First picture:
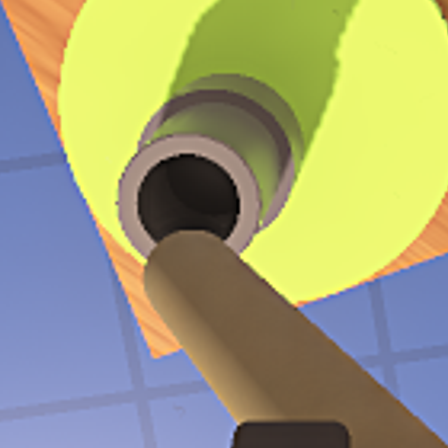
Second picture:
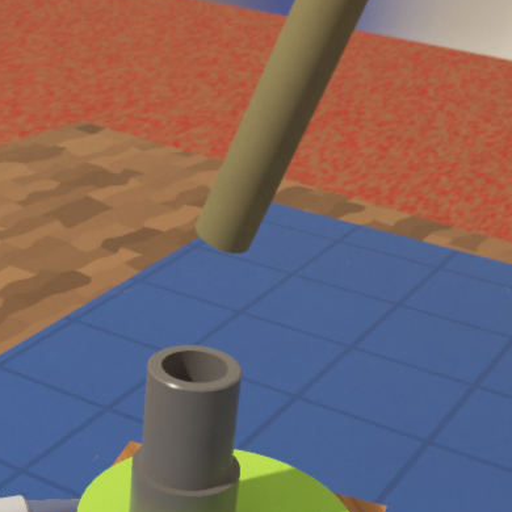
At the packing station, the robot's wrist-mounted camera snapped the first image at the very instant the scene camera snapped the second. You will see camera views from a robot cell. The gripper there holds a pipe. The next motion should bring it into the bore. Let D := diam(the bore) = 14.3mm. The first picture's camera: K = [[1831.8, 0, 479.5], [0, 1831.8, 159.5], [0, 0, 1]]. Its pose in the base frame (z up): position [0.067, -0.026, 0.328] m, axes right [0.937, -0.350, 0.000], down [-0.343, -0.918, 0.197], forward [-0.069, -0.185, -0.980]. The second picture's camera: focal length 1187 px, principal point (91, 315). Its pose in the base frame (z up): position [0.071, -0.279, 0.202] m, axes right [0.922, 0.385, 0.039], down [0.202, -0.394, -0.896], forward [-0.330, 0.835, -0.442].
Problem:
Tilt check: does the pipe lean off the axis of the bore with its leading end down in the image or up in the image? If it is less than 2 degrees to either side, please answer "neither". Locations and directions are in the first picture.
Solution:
down

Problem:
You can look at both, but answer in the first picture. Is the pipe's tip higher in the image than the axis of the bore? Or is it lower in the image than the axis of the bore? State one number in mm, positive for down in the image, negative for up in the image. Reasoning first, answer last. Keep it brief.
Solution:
Leading end at (190, 276), bore at (188, 204)
Gap along the axis ≈ 32.2 mm
Pushed straight in, it lands at (226, 216)
Its miss has a component of 11.8 px down in the image
Scale that way ≈ 7.06 px/mm
Offset = 11.8 / 7.06 = 1.7 mm
Answer: 1.7

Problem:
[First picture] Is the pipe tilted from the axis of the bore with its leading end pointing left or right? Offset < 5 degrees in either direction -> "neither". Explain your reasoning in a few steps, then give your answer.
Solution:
Leading end at (190, 276)
50 mm back along its center line: (276, 371)
If it were straight, that would be at (108, 414)
The difference has a component of 164.4 px right
At about 10.56 px/mm, that's 164.4 / 10.56 = 15.6 mm
Its tail end leans asin(15.6 / 50) = 18° that way, so its leading end points left
Answer: left
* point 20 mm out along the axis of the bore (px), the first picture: (163, 239)
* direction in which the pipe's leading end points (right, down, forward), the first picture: [-0.31, -0.12, 0.94]
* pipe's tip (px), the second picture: (222, 235)
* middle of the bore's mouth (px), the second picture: (194, 366)
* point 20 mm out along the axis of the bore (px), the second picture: (202, 281)
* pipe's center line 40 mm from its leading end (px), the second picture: (305, 56)
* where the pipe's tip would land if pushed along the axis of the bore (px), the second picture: (209, 377)
